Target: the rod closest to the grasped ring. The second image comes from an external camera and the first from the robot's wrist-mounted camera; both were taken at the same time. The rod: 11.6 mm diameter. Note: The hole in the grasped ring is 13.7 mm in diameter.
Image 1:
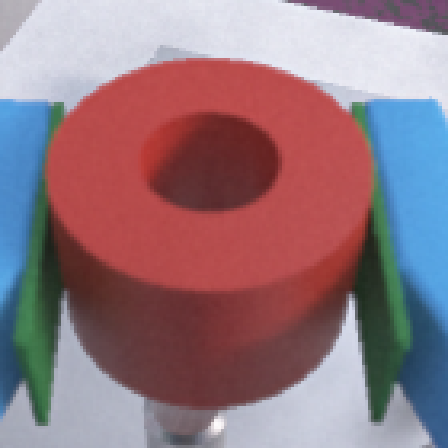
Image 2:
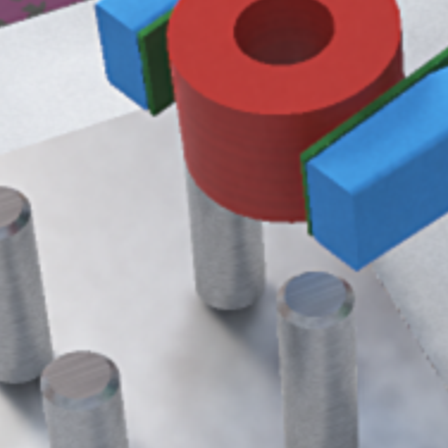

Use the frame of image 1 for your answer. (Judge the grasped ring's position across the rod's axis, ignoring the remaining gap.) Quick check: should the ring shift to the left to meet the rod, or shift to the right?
It should shift to the left.
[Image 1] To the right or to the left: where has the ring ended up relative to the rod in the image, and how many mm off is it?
To the right, 3 mm
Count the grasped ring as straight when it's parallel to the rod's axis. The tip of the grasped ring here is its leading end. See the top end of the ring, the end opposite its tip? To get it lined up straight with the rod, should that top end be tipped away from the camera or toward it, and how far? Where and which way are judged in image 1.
Toward the camera, 3 degrees.
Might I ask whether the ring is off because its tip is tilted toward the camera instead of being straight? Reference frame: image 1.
Yes
